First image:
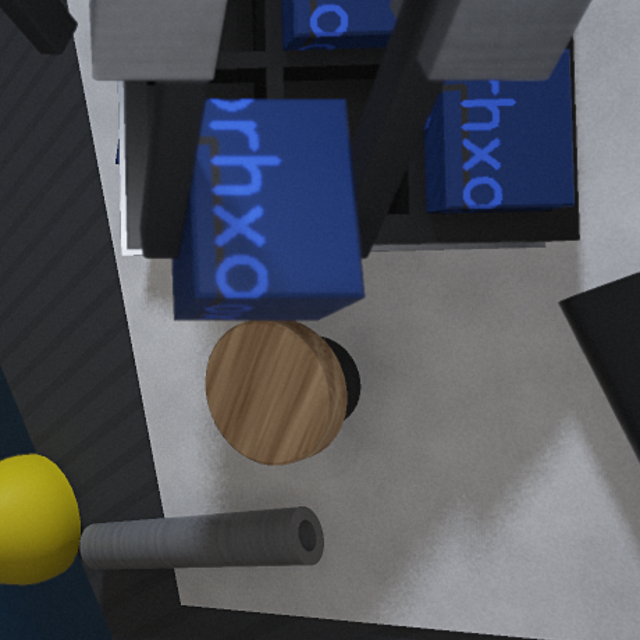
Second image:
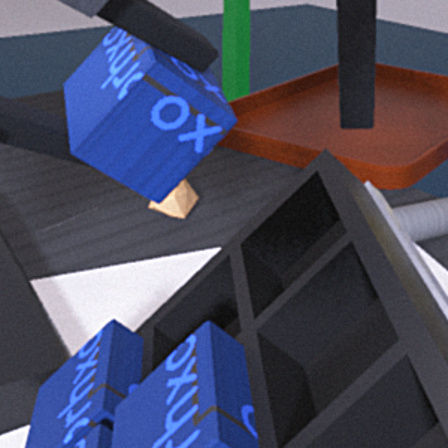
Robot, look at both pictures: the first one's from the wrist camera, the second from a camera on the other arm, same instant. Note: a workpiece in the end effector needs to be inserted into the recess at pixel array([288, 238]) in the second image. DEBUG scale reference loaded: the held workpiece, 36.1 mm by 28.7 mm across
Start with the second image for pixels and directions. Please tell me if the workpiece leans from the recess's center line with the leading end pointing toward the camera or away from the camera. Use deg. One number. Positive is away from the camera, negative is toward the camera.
+12
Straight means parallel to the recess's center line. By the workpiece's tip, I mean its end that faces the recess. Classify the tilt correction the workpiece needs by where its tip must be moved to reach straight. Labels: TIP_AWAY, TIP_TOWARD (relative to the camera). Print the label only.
TIP_TOWARD
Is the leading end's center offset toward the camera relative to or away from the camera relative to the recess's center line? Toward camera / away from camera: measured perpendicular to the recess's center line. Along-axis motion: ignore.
away
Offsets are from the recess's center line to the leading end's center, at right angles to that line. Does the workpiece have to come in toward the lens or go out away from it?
in
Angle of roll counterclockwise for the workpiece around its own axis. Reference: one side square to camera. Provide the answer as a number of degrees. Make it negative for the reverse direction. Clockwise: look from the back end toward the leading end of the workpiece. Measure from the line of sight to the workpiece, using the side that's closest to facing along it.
-16
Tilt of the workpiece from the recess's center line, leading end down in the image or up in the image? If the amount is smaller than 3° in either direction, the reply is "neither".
up
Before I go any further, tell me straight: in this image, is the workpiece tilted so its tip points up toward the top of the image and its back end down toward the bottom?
Yes
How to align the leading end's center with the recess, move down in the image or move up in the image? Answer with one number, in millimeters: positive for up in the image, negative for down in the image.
-3.9
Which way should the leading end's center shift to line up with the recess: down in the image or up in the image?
down
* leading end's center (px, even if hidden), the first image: [239, 234]
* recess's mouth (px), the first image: [207, 143]
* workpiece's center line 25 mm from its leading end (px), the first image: [271, 196]
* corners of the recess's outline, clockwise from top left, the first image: [146, 71], [266, 67], [269, 217], [149, 219]
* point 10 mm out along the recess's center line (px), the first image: [213, 137]
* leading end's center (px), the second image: [186, 129]
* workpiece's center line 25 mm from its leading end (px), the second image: [108, 76]
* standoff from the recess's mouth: 32.1 mm
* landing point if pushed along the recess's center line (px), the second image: [271, 203]
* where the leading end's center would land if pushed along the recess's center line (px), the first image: [217, 239]
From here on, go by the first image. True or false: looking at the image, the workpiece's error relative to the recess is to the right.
True
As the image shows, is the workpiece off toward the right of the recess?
Yes
